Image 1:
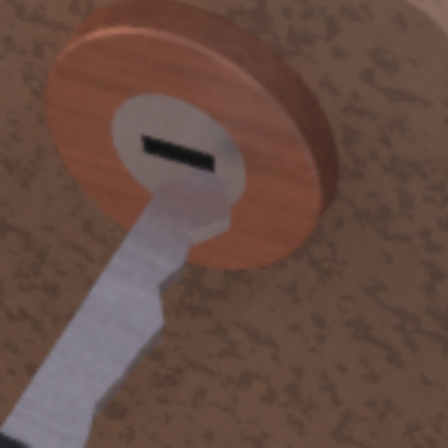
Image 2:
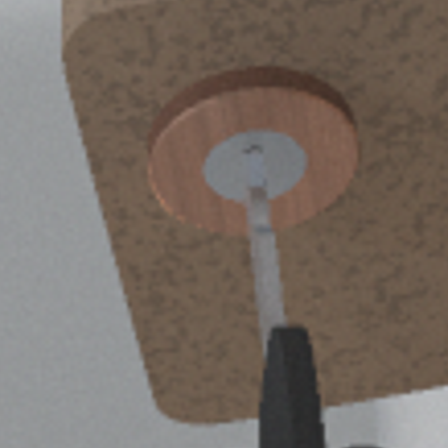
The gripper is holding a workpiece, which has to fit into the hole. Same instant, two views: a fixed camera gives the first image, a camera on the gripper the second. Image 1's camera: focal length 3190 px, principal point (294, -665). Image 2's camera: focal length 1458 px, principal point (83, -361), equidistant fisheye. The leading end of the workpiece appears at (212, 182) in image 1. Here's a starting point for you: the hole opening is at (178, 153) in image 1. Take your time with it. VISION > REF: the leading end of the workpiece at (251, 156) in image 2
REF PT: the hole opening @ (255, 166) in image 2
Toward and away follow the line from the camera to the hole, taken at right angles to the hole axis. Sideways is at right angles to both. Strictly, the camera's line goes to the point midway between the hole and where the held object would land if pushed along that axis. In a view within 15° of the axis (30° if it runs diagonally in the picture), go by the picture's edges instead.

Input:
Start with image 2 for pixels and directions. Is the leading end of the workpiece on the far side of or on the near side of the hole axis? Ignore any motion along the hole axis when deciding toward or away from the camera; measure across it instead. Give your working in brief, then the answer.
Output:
Image 2: tip at (251, 156), hole at (255, 166)
Image 1: tip at (212, 182), hole at (178, 153)
Let g be the gap along the axis, d the offset away from image 2's camera, and s the offset to the right in image 2
s ≈ -0.3 mm
In image 2 it looks -1.3 mm out along the axis: 0.73 g + 0.69 d = -1.3
In image 1 it looks 3.6 mm across the axis (right is positive): -0.89 d + 0.45 s = 3.6
Solving: g = 2.2 mm, d = -4.2 mm
Answer: Near side
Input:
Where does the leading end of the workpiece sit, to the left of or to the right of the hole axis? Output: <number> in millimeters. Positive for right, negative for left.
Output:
-0.3
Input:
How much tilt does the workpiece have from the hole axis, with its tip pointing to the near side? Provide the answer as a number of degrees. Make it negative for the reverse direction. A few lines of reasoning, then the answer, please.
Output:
Tip at (251, 156)
30 mm back along its center line: (277, 356)
If it were straight, that would be at (277, 356)
The difference has a component of 0.0 px to the far side
At about 5.49 px/mm, that's 0.0 / 5.49 = 0.0 mm
Its tail end leans asin(0.0 / 30) = 0° that way
Answer: 0
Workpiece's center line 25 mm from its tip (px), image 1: (70, 403)
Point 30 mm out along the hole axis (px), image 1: (5, 416)
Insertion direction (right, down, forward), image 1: [0.42, -0.47, 0.78]
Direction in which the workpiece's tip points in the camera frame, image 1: [0.42, -0.47, 0.78]
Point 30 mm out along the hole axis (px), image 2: (281, 362)
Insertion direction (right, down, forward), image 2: [-0.01, -0.43, 0.90]
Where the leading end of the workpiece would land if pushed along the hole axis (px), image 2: (249, 143)
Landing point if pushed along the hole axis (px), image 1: (223, 165)
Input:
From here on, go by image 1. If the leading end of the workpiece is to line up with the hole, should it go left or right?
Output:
Left
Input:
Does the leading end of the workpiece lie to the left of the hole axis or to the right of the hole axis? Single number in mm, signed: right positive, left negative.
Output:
3.6
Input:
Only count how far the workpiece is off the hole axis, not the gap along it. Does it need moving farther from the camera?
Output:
Yes.
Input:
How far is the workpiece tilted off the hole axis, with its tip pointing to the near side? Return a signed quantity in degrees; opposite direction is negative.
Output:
0
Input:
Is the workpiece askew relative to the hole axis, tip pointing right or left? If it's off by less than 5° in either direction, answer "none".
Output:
none
